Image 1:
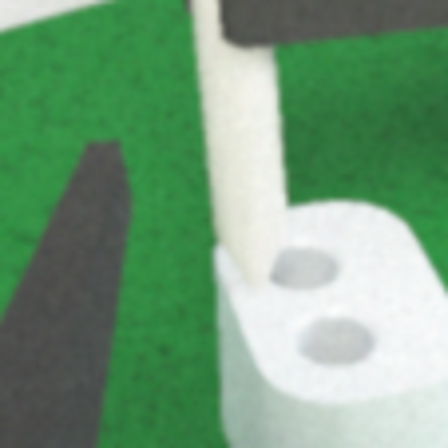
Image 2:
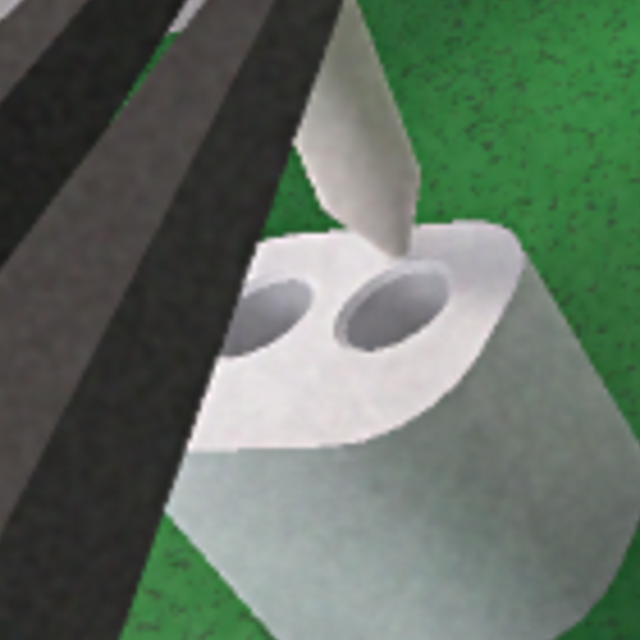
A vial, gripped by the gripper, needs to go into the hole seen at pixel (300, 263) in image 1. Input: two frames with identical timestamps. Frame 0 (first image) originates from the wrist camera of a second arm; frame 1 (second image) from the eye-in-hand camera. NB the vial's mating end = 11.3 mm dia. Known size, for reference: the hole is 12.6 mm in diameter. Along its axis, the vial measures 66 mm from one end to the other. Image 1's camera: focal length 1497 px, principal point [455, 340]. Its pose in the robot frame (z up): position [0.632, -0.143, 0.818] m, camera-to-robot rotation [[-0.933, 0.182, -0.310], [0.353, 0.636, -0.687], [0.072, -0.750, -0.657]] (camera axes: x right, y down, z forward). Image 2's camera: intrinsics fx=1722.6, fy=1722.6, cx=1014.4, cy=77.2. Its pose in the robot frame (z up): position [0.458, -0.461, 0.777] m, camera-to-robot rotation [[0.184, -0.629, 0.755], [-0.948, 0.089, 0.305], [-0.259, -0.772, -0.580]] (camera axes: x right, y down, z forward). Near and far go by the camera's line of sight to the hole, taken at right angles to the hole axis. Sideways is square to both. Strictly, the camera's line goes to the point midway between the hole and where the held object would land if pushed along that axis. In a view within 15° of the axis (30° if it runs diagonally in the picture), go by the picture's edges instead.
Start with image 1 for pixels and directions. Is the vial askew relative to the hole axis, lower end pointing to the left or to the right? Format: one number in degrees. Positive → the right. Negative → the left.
4
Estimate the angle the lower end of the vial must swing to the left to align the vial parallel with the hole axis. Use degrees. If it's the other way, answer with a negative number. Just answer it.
4
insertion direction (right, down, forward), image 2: [0.26, 0.77, 0.58]
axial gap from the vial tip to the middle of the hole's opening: 0.4 mm
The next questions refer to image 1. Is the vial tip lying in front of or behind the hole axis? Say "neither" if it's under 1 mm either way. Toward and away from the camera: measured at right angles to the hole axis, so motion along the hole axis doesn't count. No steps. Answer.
in front
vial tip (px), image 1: [256, 286]
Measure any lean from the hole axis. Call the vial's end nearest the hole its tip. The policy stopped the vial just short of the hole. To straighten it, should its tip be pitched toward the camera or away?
Its tip should be pitched away from the camera.
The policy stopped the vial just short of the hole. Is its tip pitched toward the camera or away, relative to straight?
Its tip is pitched toward the camera.
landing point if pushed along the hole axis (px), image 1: [256, 288]
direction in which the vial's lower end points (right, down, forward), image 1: [0.01, 0.86, 0.52]
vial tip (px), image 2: [396, 250]
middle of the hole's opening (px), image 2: [394, 304]
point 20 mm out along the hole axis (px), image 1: [301, 164]
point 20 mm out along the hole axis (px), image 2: [307, 174]
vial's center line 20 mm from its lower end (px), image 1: [246, 173]
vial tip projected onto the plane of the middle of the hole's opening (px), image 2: [398, 252]
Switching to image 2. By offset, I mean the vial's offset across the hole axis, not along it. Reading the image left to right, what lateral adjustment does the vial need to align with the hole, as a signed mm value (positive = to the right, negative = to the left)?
-3.5 mm
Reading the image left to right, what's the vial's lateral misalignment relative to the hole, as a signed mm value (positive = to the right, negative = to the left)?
+3.5 mm
